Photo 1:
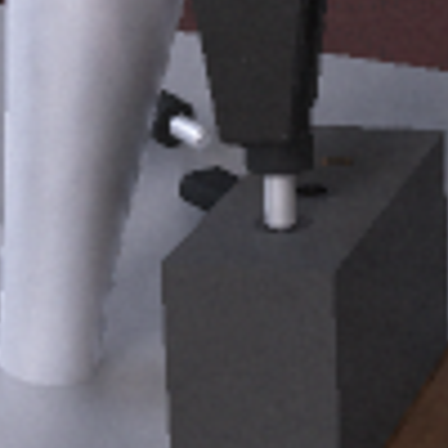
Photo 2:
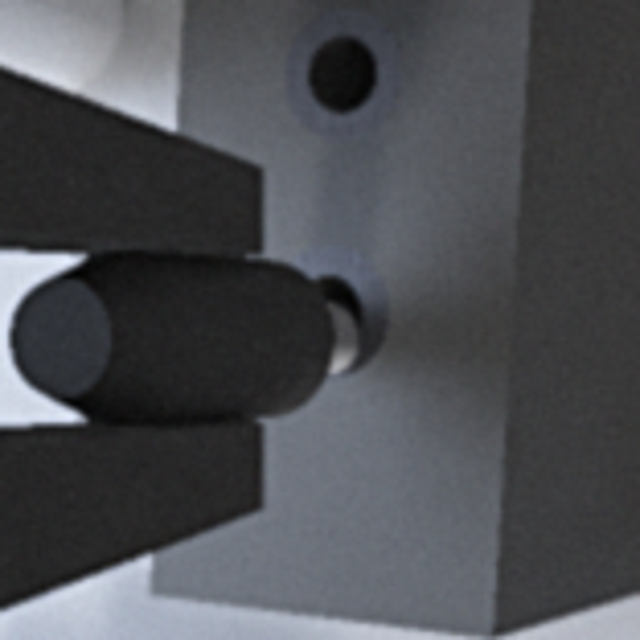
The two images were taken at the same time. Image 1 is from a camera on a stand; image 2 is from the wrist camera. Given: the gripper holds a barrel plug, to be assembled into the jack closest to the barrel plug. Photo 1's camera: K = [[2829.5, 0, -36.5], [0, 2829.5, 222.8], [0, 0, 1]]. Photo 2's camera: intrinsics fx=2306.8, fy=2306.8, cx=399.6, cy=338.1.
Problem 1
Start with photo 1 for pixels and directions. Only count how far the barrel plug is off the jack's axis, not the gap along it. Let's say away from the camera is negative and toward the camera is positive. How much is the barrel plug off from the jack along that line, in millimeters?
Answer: +2.1 mm
